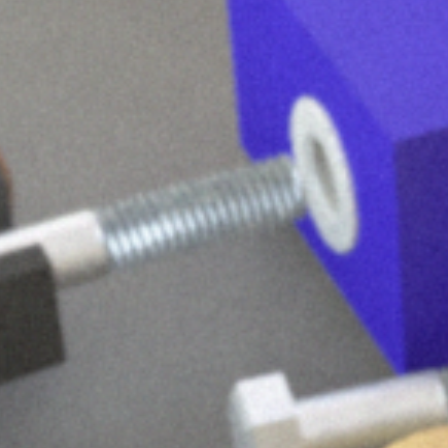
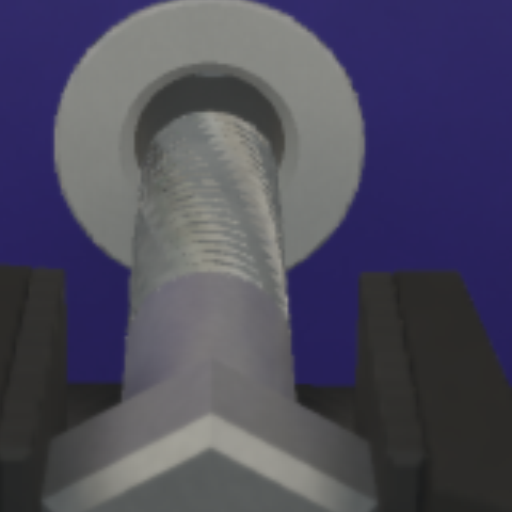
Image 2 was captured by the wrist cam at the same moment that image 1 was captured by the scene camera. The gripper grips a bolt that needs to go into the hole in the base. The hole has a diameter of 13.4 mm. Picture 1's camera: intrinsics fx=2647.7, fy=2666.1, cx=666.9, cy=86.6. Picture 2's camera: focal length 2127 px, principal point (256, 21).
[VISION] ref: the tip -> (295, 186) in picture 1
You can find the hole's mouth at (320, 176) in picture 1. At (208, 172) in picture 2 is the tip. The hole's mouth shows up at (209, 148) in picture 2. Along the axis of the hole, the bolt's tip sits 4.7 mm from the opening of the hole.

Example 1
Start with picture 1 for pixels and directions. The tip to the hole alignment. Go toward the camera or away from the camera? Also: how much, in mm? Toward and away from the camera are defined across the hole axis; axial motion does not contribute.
0 mm
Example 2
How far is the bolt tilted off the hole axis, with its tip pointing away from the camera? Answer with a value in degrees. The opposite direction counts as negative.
0
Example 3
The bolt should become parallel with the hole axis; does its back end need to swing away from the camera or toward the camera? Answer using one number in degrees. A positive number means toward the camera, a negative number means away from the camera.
0
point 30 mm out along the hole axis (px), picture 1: (154, 223)
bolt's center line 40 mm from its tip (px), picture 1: (69, 251)
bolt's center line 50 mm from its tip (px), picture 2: (208, 445)
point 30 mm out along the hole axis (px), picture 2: (206, 283)
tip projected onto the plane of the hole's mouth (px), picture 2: (209, 154)
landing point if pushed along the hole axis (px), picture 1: (320, 179)
